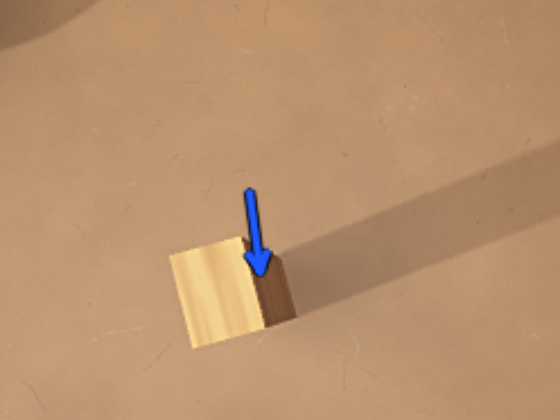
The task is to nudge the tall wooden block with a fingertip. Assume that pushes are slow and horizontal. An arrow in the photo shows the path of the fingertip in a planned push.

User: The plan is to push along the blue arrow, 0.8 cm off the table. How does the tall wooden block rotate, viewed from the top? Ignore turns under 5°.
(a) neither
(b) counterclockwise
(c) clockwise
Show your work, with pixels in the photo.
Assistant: The push goes from (249, 192) to (260, 271).
In the photo, it goes mostly down.
The center of mass is at (246, 293). Projected to the push's height, it's at (263, 294).
The push's line passes through the center of mass.
Pushing down, through the center of mass, slides it with almost no turn.
Answer: a
